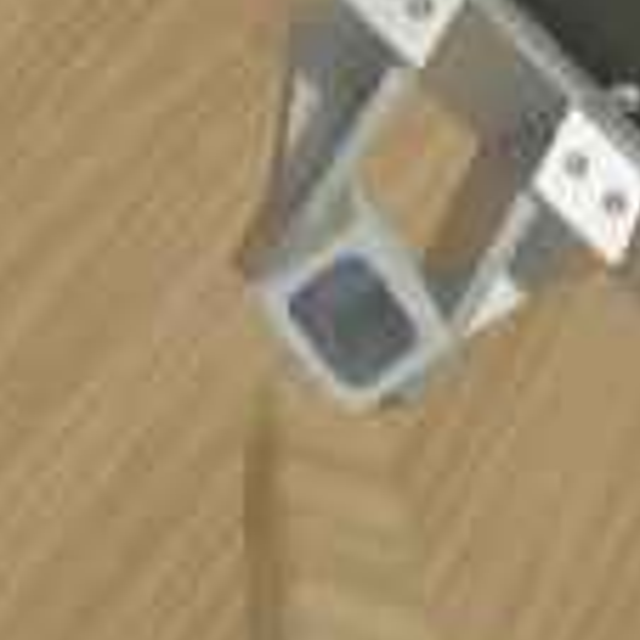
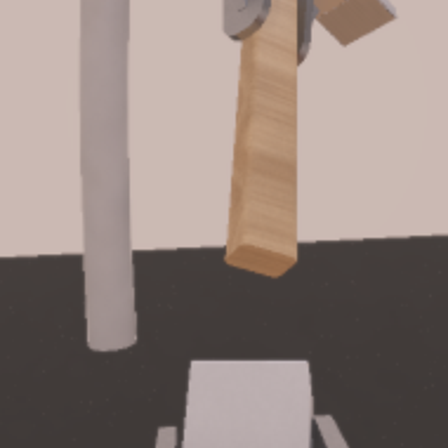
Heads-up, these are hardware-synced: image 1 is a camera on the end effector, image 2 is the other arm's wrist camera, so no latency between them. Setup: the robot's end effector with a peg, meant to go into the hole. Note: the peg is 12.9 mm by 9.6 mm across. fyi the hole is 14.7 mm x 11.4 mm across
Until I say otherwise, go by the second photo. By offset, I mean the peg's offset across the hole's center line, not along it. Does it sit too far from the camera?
Yes.
